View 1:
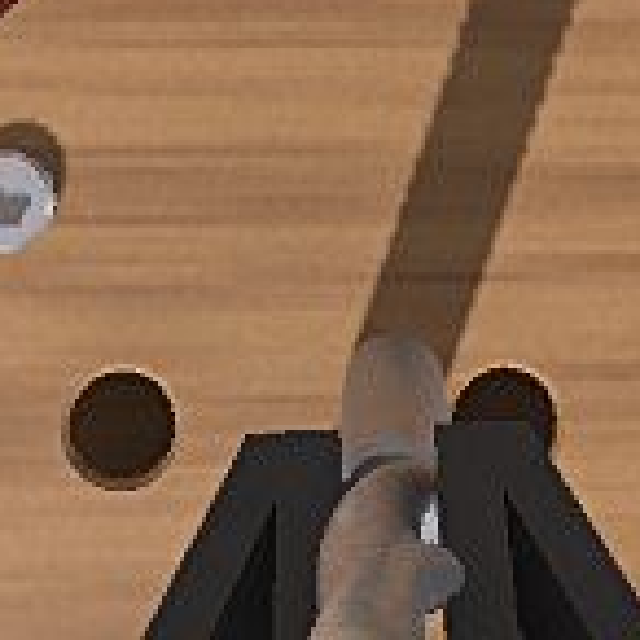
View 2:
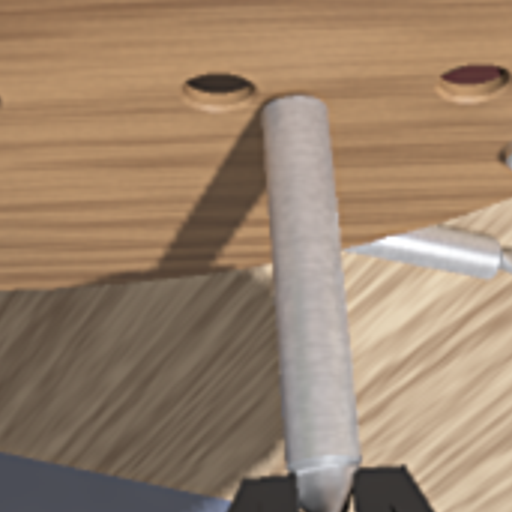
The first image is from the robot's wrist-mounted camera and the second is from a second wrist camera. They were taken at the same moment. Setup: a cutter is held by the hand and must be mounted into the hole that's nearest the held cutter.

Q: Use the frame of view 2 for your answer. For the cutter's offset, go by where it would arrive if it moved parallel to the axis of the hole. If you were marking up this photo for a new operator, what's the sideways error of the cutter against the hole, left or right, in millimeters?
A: Right, 6.7 mm
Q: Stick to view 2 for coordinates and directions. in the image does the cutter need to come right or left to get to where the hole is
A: left
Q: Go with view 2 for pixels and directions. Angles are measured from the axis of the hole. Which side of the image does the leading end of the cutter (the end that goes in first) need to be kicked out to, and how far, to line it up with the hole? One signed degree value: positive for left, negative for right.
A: -3°
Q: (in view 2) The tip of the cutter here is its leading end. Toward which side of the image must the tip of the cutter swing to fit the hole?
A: Right
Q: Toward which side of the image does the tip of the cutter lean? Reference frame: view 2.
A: Left
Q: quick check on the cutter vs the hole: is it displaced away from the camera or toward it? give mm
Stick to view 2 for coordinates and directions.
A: away from the camera, 2.1 mm
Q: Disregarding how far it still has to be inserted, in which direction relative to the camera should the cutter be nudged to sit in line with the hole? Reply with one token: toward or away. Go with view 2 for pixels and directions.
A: toward
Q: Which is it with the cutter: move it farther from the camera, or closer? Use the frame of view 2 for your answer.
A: Move it closer to the camera, 2.1 mm.
